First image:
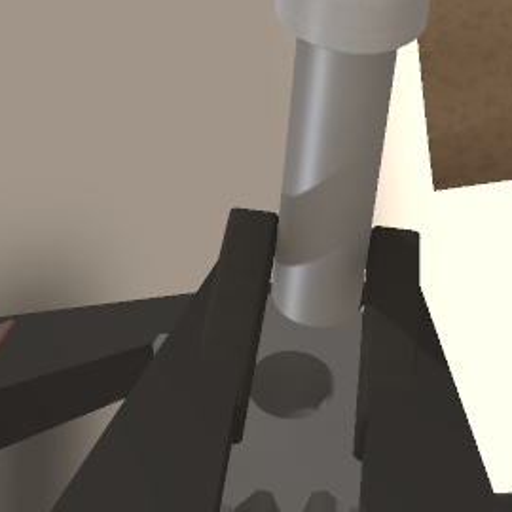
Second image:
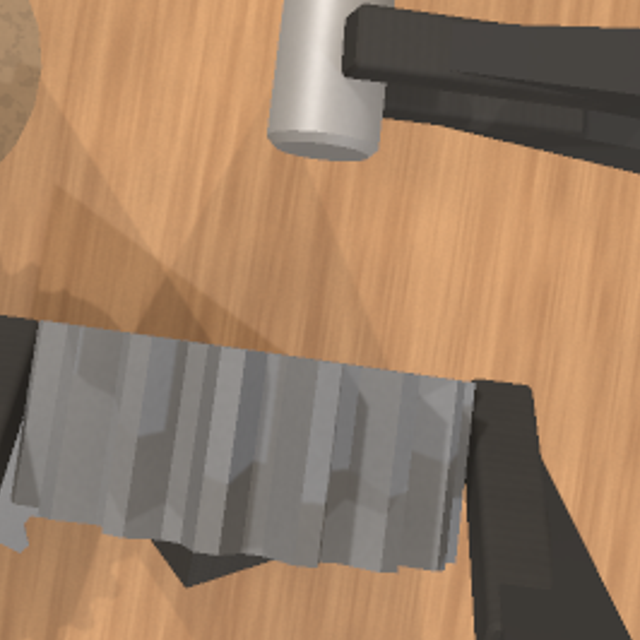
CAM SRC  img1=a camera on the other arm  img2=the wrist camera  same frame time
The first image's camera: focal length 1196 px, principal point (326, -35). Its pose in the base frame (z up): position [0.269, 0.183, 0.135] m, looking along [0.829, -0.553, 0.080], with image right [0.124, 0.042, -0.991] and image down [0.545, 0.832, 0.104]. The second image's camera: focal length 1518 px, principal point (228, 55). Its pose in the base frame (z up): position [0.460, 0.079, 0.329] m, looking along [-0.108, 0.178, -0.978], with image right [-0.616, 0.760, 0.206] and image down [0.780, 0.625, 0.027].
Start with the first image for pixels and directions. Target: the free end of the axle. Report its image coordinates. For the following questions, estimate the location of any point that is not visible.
(315, 298)
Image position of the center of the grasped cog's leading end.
(291, 383)
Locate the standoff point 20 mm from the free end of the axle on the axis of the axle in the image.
(304, 394)
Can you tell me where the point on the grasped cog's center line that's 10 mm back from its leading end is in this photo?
(289, 427)
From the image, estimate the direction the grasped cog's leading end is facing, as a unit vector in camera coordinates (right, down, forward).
[0.05, -0.88, -0.47]
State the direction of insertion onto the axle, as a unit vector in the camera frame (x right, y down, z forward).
[0.10, -0.88, -0.47]
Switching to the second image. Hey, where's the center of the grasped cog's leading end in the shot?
(255, 351)
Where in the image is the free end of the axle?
(321, 151)
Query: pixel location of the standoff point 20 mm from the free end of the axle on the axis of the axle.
(301, 322)
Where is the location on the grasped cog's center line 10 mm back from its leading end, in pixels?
(242, 441)
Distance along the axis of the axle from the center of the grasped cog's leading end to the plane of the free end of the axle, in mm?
24 mm
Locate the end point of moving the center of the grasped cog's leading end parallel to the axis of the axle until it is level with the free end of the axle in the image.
(281, 141)
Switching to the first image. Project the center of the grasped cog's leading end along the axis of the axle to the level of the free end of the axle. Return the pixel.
(304, 271)
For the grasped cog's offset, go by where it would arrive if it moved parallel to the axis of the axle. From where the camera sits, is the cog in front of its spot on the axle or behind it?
behind
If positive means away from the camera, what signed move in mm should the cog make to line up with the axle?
-5 mm
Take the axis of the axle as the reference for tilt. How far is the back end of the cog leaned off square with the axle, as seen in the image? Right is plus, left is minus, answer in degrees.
3°
